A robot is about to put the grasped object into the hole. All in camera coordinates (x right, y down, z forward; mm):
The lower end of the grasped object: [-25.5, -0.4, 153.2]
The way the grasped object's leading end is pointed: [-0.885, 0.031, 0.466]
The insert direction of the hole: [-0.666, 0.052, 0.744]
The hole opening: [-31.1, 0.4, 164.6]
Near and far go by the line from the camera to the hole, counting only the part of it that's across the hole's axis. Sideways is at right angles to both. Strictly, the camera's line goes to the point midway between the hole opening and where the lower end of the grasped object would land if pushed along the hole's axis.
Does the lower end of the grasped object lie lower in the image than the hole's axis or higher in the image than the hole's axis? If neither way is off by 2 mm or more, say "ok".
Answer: ok

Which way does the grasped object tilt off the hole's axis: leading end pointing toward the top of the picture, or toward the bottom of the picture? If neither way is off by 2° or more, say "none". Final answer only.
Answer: up

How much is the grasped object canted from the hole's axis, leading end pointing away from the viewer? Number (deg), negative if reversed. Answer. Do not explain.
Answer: -20

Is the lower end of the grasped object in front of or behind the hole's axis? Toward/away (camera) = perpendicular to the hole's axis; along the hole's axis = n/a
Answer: in front
